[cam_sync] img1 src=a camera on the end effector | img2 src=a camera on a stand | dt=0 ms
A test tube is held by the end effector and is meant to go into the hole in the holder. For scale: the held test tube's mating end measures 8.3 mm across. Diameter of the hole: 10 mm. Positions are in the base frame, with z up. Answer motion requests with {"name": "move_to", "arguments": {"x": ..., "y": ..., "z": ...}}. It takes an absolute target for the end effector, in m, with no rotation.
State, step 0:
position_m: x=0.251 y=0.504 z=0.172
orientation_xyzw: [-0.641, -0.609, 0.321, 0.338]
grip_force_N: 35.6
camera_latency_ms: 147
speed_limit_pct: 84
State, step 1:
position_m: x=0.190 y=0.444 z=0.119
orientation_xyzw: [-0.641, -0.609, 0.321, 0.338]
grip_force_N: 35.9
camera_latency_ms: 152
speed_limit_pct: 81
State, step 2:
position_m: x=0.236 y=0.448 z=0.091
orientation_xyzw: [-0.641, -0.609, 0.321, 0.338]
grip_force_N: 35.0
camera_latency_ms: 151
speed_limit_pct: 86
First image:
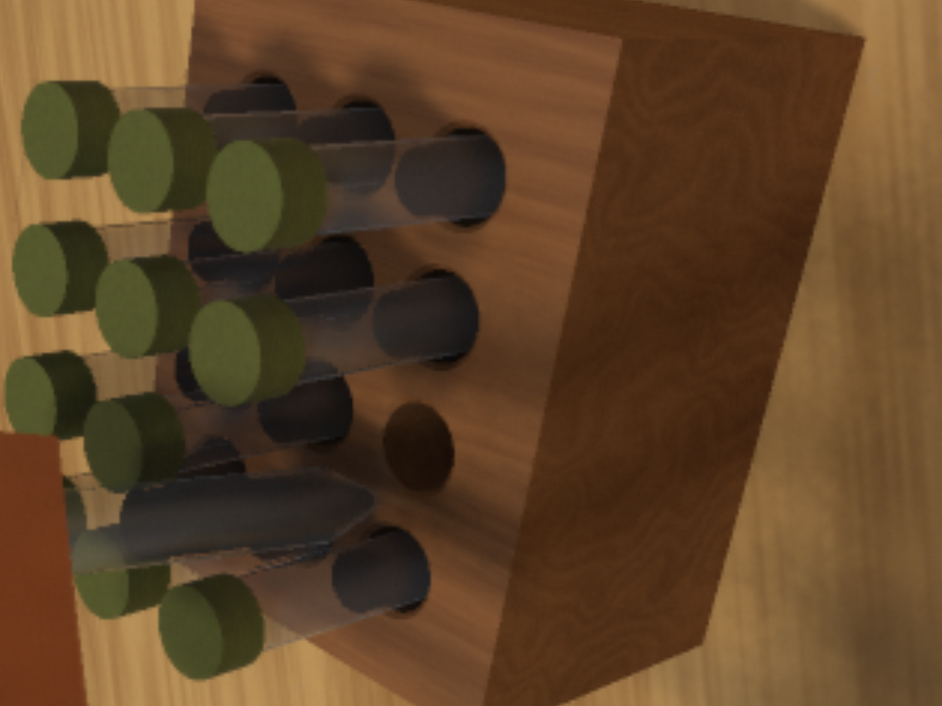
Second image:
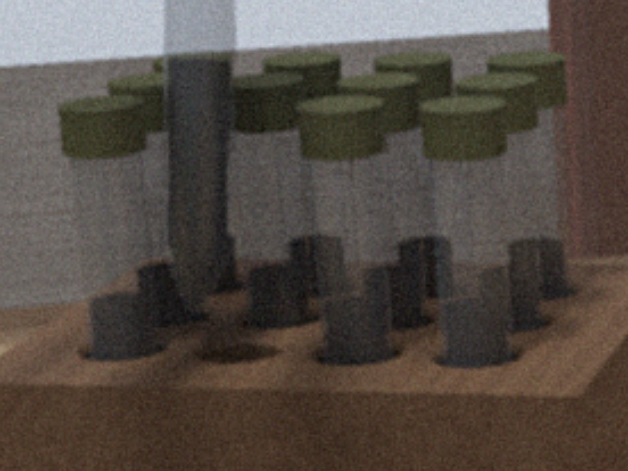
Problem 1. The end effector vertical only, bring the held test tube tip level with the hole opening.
{"name": "move_to", "arguments": {"x": 0.236, "y": 0.448, "z": 0.086}}
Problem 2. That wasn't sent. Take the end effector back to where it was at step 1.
{"name": "move_to", "arguments": {"x": 0.190, "y": 0.444, "z": 0.119}}
